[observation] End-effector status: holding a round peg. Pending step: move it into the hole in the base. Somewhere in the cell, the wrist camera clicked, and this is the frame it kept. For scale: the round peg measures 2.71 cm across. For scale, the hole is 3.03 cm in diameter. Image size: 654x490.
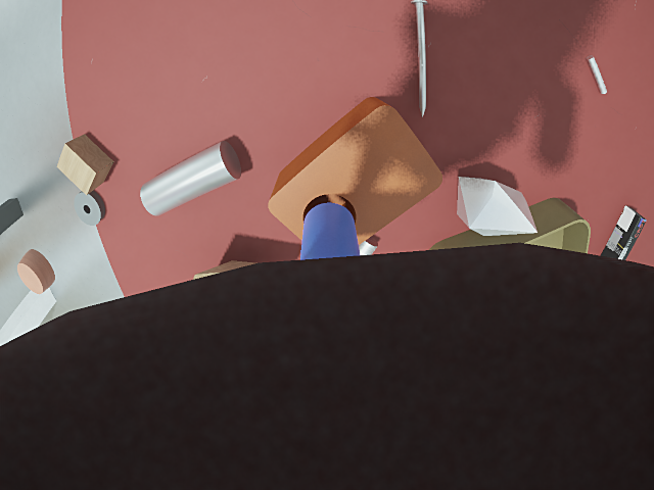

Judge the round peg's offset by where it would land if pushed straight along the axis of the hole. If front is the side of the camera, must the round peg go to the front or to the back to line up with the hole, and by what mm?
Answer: To the back, 1 mm.
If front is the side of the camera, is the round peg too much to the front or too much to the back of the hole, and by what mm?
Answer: Too much to the front, 1 mm.
